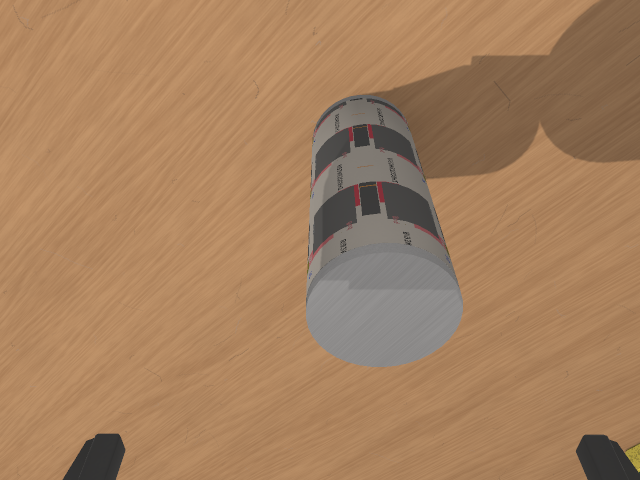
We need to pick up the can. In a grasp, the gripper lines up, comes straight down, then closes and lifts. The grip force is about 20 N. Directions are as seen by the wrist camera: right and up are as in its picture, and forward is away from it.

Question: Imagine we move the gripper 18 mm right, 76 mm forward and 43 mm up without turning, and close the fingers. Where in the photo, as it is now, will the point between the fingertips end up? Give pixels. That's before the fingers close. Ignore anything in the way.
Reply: [386, 253]

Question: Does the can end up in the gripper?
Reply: Yes
